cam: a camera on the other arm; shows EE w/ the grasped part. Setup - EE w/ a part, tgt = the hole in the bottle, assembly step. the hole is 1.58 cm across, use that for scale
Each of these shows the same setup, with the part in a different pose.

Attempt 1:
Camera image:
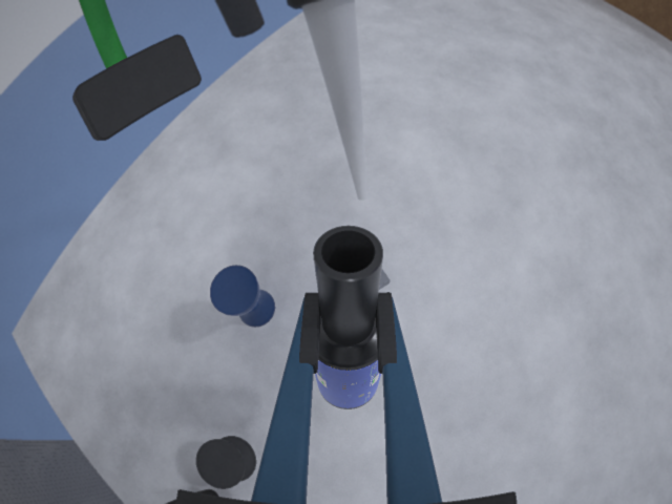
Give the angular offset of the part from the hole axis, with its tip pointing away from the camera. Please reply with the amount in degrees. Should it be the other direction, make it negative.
-17.9
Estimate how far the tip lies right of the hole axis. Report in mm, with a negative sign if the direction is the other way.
3
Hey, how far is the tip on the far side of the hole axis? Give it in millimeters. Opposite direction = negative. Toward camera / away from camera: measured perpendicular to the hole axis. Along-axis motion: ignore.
-2
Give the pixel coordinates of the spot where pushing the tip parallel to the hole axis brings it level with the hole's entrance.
(360, 257)

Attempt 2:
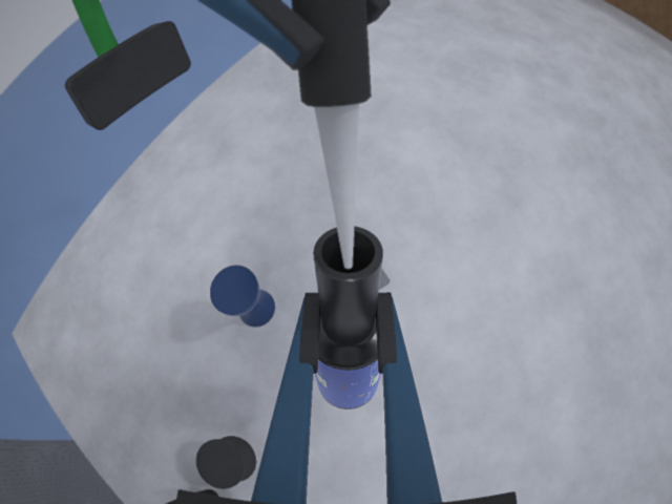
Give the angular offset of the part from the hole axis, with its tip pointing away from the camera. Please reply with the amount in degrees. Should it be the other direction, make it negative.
-20.6
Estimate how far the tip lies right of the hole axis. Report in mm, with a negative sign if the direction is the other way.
0
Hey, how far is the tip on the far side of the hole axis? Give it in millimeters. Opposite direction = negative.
-6
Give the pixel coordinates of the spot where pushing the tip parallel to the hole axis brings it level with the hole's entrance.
(348, 267)

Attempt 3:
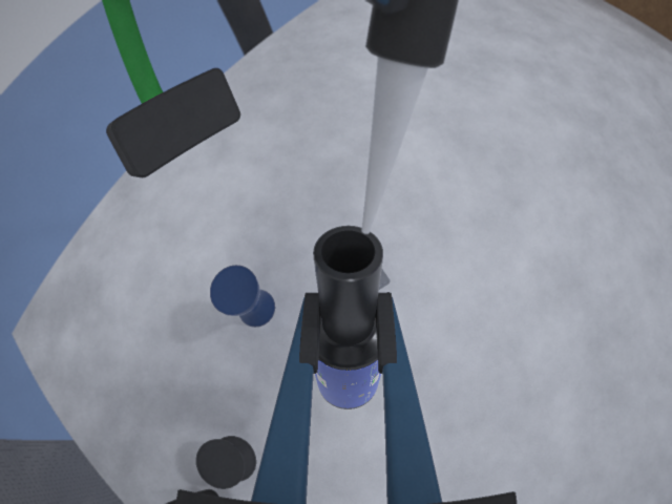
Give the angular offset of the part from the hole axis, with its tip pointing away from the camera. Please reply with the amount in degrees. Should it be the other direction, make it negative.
-11.8
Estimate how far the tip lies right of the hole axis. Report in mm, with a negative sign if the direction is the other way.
5
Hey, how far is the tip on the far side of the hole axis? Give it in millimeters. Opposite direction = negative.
-2
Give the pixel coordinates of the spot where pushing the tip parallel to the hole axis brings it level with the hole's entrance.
(364, 257)
